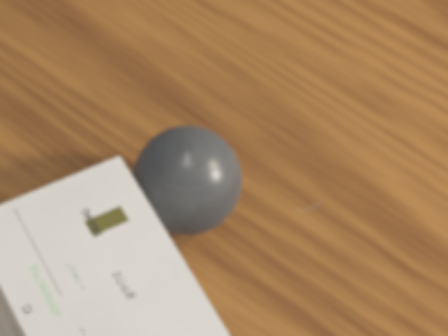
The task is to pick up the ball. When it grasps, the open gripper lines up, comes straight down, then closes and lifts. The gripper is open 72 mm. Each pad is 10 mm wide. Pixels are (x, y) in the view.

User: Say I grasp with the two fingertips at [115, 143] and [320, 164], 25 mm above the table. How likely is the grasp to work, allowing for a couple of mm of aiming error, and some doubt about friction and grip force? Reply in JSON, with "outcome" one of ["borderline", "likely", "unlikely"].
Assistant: {"outcome": "borderline"}
